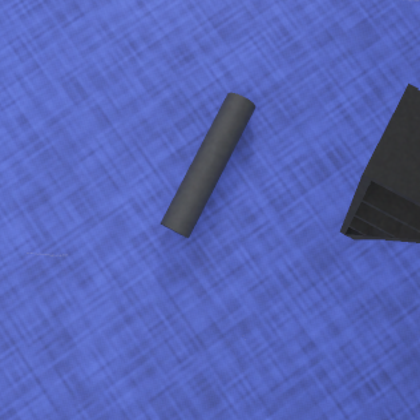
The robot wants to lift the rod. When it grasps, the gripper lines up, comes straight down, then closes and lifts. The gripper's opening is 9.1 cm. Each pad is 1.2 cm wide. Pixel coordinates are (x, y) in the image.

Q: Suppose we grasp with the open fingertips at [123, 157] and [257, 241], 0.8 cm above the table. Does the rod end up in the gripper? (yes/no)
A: yes
